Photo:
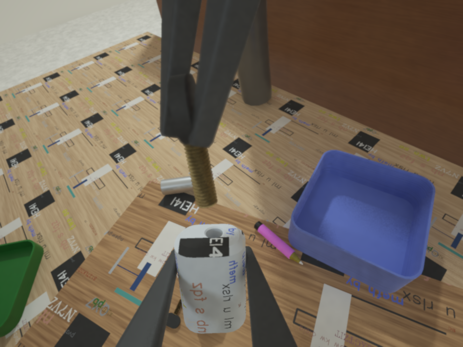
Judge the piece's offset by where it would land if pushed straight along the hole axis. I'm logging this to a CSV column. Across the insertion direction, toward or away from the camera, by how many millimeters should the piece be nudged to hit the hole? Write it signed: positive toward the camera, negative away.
-17.4

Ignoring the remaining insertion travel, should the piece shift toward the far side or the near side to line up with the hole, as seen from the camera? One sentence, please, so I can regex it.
It should shift toward the far side.

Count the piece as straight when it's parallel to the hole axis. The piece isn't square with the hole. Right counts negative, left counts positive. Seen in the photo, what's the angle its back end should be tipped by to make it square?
-6.6°

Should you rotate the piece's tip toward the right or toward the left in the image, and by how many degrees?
Toward the left, 6.6°

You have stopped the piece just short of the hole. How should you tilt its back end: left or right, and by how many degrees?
Right, 6.6°

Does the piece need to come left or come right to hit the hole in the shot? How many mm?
Right, 1.6 mm
